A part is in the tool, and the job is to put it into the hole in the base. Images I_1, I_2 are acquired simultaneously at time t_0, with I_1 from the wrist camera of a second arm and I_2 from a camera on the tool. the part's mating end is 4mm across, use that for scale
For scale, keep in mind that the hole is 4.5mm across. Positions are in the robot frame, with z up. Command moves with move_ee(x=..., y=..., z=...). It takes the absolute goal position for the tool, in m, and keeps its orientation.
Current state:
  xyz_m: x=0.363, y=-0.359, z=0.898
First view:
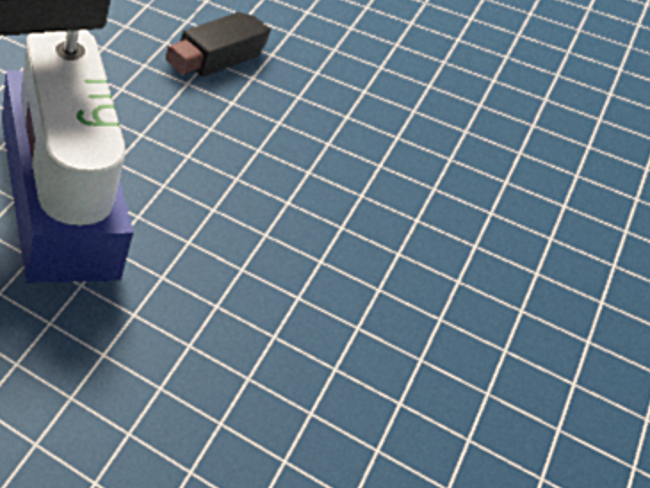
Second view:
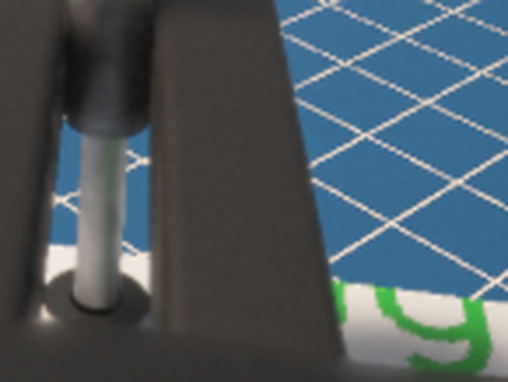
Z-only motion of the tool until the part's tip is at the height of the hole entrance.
move_ee(x=0.363, y=-0.359, z=0.898)
